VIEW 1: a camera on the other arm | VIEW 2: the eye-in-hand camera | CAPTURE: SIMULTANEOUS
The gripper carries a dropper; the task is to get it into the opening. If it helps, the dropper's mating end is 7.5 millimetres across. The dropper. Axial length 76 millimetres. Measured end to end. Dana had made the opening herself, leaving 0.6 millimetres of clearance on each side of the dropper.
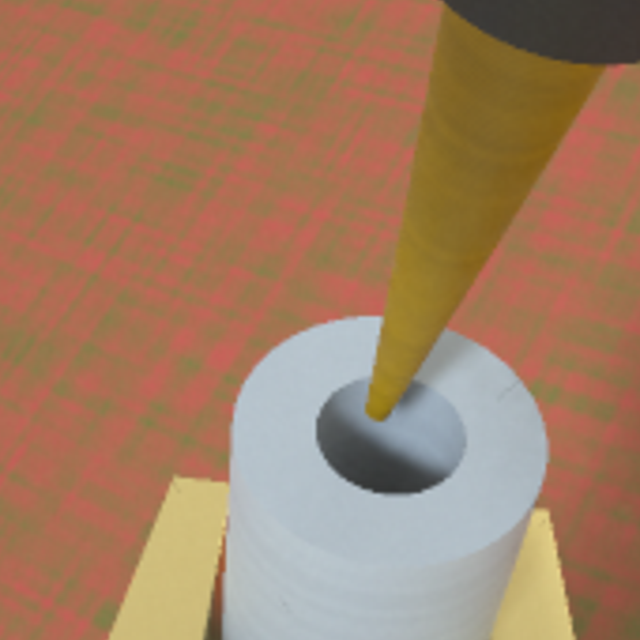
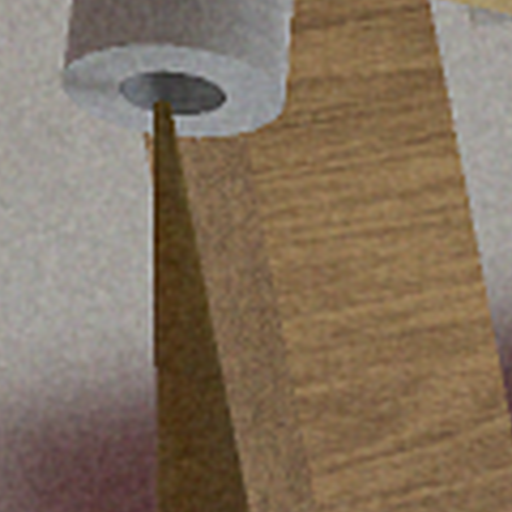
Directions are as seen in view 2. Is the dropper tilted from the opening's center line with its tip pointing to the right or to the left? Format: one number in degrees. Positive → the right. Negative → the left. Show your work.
Tip at [162, 105]
30 mm back along its center line: [196, 452]
If it were straight, that would be at [124, 468]
The difference has a component of 68.8 px to the right
At about 13.42 px/mm, that's 68.8 / 13.42 = 5.1 mm
Its tail end leans asin(5.1 / 30) = 10° that way, so its tip points to the left
So: -10

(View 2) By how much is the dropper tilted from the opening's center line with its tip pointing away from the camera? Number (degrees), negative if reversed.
9

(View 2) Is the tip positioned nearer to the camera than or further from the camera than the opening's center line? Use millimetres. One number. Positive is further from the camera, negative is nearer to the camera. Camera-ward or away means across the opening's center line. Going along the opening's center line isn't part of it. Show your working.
View 2: tip at [162, 105], opening at [172, 94]
View 1: tip at [377, 410], opening at [391, 433]
Let g be the gap along the axis, d the offset away from view 2's camera, and s the offset to the right in view 2
s ≈ -0.8 mm
In view 2 it looks 1.0 mm out along the axis: 0.92 g + 0.4 d = 1.0
In view 1 it looks -1.0 mm across the axis (right is positive): -0.95 d - 0.3 s = -1.0
Solving: g = 0.5 mm, d = 1.3 mm
So: 1.3

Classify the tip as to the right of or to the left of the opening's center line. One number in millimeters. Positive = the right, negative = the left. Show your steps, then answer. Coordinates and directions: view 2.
Tip at [162, 105], opening at [172, 94]
Gap along the axis ≈ 0.6 mm
Pushed straight in, it lands at [162, 99]
Its miss has a component of 9.2 px to the left
Scale that way ≈ 12.28 px/mm
Offset = 9.2 / 12.28 = 0.7 mm
So: -0.7
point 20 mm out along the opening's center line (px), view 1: [437, 182]
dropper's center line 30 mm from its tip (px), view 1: [499, 102]
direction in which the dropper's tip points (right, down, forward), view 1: [-0.17, 0.65, 0.74]
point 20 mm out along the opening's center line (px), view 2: [148, 331]
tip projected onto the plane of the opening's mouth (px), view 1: [376, 415]
